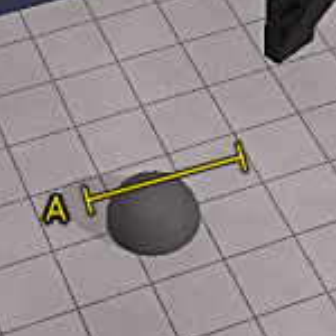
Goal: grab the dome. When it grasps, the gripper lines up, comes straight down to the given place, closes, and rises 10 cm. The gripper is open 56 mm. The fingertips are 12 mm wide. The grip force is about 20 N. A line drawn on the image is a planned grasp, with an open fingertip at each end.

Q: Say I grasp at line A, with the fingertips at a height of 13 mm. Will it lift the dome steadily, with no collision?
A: No
